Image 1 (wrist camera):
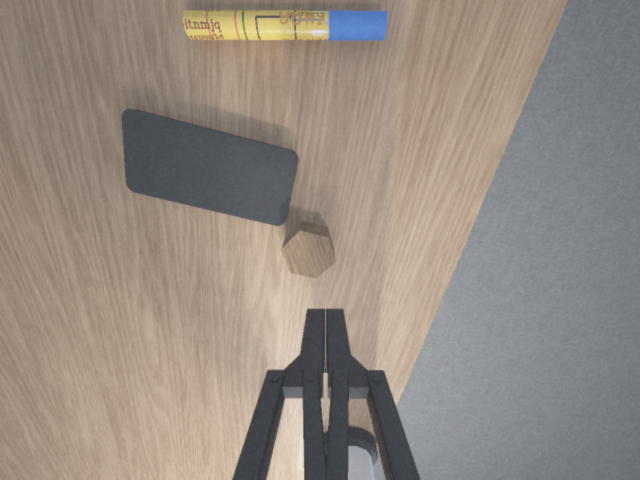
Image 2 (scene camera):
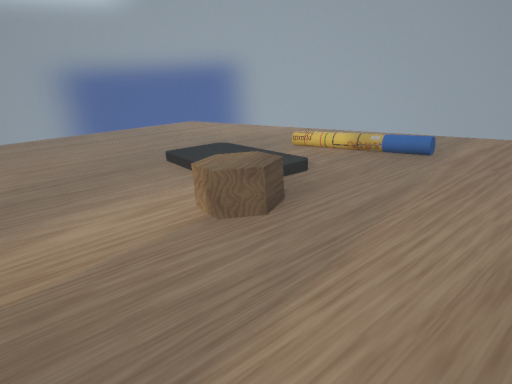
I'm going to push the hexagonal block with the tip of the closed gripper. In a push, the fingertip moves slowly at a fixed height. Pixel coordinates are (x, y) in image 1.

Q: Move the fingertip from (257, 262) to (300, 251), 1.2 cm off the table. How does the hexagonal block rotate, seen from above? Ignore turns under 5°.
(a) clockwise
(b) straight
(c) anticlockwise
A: b
